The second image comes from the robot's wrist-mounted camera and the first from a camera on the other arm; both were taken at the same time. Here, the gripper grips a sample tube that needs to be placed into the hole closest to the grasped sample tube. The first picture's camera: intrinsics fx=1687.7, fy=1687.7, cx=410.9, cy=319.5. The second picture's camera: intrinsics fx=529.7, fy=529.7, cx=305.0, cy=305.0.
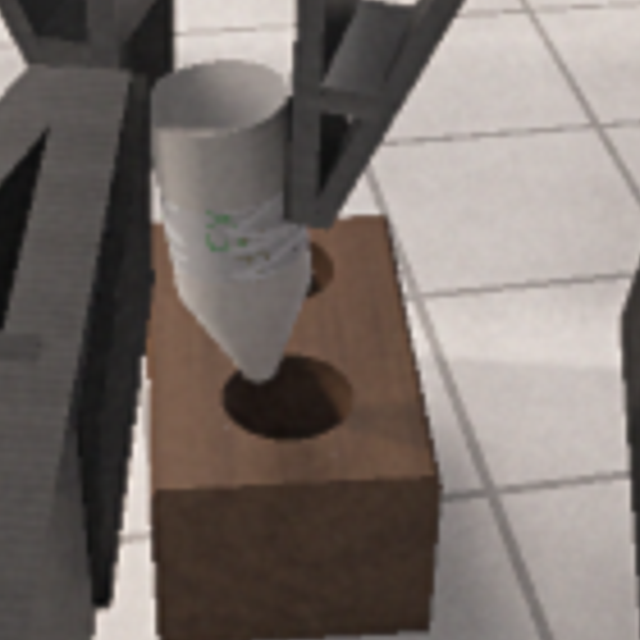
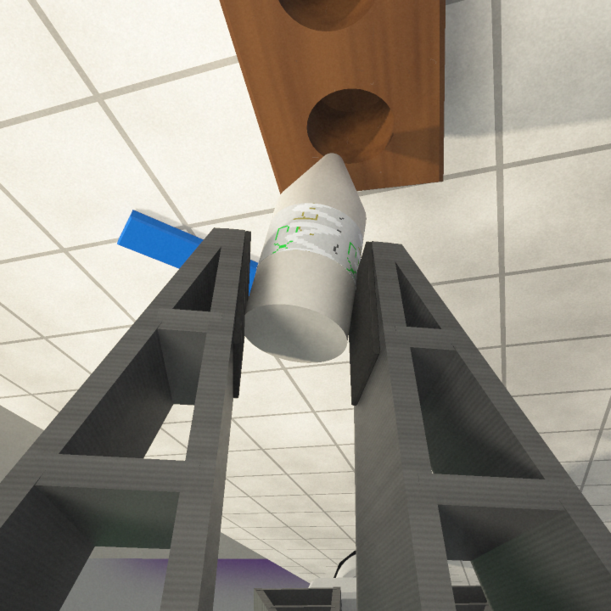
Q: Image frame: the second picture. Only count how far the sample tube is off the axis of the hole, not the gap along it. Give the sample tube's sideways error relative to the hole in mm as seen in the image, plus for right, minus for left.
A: -3.5 mm
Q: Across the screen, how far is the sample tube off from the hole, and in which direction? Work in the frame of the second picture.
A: 3.5 mm to the left
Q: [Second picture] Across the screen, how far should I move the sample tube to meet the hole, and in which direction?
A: 3.5 mm to the right
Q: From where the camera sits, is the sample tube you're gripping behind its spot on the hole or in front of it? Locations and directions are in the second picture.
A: Behind
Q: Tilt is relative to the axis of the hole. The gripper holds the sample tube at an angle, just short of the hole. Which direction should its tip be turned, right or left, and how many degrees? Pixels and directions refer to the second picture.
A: Left, 7 degrees
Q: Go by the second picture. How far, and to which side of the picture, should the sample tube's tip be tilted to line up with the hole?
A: 7° to the left
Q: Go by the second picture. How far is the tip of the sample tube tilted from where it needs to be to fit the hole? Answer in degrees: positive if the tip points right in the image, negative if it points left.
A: +7°
